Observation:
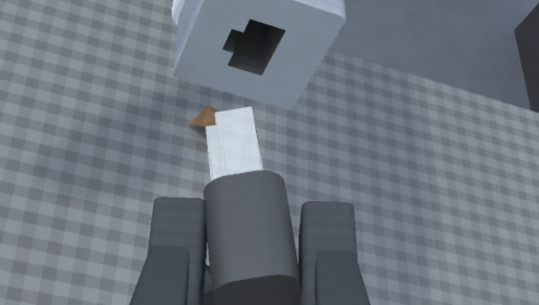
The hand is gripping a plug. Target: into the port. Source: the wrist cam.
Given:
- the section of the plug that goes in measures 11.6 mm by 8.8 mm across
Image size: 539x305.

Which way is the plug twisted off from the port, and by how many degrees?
Counterclockwise, 28°

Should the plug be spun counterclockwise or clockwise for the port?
Clockwise

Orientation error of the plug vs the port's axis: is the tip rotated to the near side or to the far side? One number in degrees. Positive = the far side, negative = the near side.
-2

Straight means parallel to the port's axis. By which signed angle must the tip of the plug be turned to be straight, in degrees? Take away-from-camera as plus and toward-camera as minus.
+2°

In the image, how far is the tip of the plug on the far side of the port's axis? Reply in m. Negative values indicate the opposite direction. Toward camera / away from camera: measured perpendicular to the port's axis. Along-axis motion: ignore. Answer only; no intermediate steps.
0.0096

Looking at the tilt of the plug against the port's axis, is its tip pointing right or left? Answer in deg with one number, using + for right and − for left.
-7

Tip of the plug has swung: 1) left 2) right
1

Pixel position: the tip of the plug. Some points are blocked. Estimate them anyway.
(237, 129)

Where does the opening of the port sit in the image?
(256, 48)

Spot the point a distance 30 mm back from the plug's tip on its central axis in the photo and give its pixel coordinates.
(255, 271)

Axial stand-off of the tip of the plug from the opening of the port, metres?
0.0113 m

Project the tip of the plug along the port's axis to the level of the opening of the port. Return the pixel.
(239, 85)
